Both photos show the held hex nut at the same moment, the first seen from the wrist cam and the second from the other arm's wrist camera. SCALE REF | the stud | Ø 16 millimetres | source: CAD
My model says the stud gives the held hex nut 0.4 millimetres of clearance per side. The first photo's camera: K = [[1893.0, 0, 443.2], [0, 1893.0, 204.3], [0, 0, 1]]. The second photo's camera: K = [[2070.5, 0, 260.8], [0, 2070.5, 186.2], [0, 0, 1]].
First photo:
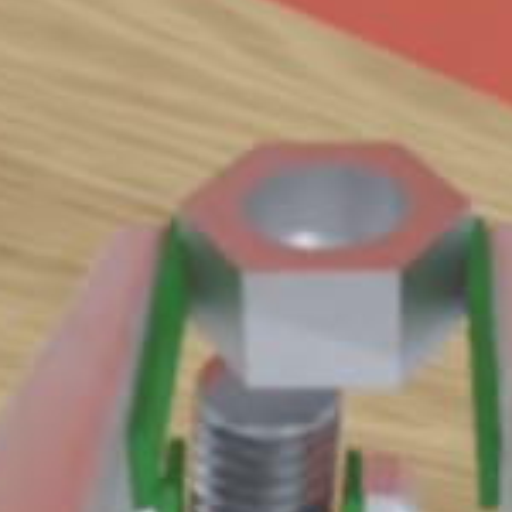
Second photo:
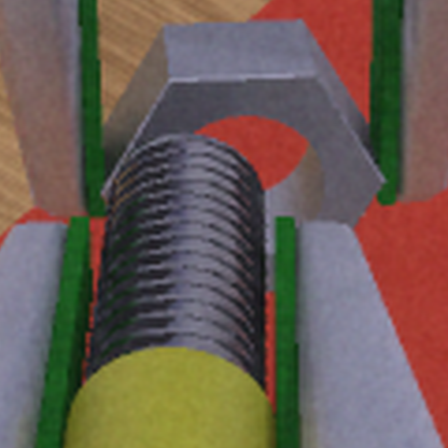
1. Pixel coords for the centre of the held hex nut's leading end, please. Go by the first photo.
[328, 316]

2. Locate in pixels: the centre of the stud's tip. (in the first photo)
[268, 382]

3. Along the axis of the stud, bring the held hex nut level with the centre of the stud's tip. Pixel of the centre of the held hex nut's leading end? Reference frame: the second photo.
[243, 223]

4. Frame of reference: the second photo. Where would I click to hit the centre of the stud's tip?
[186, 198]

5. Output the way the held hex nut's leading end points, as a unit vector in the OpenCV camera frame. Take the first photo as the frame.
[-0.01, 0.86, 0.51]

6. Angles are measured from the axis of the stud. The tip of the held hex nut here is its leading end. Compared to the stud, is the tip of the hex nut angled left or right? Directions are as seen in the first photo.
Right.

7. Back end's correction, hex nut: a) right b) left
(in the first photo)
a

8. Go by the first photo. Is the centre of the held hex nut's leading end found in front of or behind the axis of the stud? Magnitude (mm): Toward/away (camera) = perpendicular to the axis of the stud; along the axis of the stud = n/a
behind, 3 mm

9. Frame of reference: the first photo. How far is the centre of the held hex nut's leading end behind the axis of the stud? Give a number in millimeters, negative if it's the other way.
3

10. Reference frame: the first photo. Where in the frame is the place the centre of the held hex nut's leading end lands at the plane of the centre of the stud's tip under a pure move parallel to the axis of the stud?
[324, 369]

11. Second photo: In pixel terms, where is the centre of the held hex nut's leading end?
[244, 189]

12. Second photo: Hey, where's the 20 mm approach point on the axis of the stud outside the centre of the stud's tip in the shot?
[192, 105]

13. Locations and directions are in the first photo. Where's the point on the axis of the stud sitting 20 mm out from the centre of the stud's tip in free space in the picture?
[278, 220]

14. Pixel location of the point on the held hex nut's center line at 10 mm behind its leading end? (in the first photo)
[326, 233]

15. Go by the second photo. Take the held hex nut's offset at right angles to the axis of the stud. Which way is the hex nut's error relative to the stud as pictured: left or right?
Right

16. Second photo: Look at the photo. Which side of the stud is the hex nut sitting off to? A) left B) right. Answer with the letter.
B
